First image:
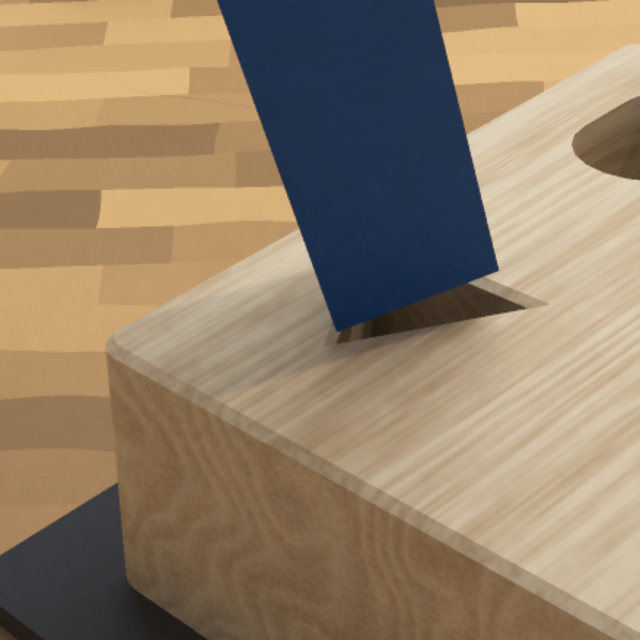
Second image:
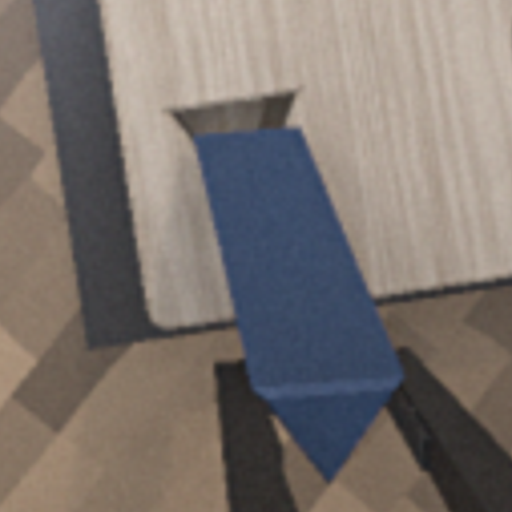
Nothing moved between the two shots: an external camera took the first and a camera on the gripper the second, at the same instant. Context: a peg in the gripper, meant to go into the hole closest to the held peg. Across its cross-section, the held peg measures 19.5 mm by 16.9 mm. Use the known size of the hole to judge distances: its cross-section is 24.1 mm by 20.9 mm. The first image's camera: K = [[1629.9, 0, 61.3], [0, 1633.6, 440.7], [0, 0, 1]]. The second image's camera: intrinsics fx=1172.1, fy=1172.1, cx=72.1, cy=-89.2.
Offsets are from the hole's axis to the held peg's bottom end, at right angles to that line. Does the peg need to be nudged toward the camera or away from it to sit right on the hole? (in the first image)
Away from it
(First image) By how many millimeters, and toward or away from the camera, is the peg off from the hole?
2 mm toward the camera.
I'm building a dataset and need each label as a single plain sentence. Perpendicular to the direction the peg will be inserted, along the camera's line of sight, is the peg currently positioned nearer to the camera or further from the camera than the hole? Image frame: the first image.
It is positioned nearer to the camera.
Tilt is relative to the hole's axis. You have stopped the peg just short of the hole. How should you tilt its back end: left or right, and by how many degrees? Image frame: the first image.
Right, 13.0°
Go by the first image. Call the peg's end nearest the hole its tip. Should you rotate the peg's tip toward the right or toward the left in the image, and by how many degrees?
Toward the left, 13.0°
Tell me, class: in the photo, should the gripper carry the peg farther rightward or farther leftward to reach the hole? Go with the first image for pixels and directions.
It should carry it farther rightward.
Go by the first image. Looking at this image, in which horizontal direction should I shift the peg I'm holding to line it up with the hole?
To the right.
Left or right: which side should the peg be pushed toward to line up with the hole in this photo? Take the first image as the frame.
right
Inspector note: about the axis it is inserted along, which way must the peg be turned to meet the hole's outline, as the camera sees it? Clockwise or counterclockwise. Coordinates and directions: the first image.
counterclockwise
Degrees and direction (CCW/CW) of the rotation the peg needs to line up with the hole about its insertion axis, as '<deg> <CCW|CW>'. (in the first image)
4.4 CCW
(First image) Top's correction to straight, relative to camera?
15.2° away from the camera.
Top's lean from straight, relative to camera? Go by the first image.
15.2° toward the camera.
